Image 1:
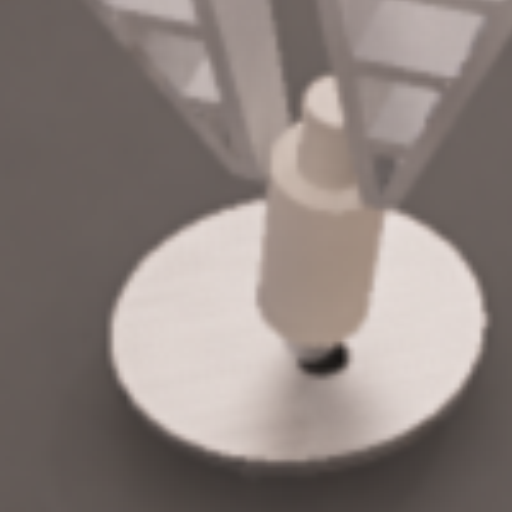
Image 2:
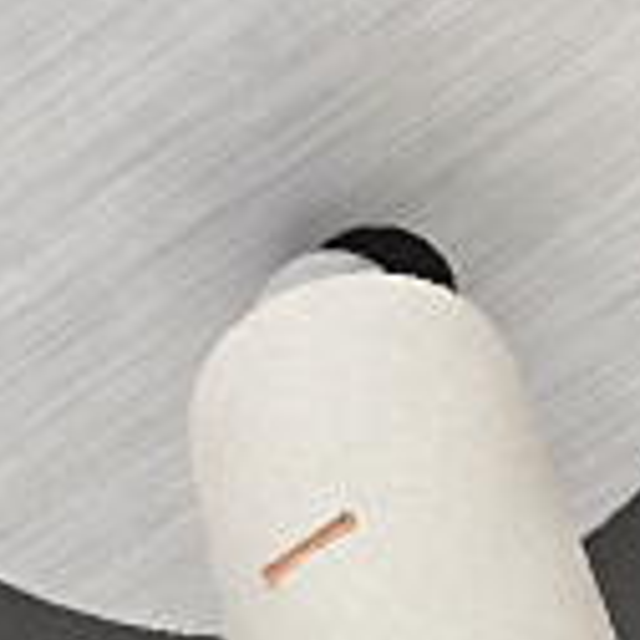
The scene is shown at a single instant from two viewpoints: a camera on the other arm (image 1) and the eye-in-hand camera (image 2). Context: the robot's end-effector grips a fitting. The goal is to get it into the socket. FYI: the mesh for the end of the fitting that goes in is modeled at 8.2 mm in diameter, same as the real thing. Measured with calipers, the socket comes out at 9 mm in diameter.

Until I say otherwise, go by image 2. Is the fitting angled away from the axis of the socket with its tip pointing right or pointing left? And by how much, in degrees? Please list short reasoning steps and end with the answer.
Tip at (326, 309)
20 mm back along its center line: (384, 521)
If it were straight, that would be at (310, 496)
The difference has a component of 76.4 px right
At about 19.93 px/mm, that's 76.4 / 19.93 = 3.8 mm
Its back end leans asin(3.8 / 20) = 11° that way, so its tip points left
Answer: 11 deg left
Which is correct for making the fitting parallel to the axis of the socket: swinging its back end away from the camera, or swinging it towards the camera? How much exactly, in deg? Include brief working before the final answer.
Tip at (326, 309)
20 mm back along its center line: (384, 521)
If it were straight, that would be at (310, 496)
The difference has a component of 24.5 px away from the camera
At about 16.92 px/mm, that's 24.5 / 16.92 = 1.4 mm
Its back end leans asin(1.4 / 20) = 4° that way, so its tip points towards the camera
Answer: 4 deg towards
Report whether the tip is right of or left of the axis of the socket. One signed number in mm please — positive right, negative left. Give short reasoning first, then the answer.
Tip at (326, 309), socket at (378, 295)
Gap along the axis ≈ 2.3 mm
Pushed straight in, it lands at (327, 291)
Its miss has a component of 50.3 px left
Scale that way ≈ 17.54 px/mm
Offset = 50.3 / 17.54 = 2.9 mm
Answer: -2.9
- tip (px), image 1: (307, 340)
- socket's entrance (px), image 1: (323, 357)
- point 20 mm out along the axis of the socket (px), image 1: (317, 262)
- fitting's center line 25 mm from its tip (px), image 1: (321, 239)
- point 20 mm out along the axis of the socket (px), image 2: (368, 477)
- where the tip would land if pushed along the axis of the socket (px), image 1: (308, 351)
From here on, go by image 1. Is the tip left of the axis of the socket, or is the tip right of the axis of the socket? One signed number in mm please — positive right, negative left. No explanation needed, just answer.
-2.4
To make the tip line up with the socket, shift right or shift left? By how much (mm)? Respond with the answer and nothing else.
2.4 mm right
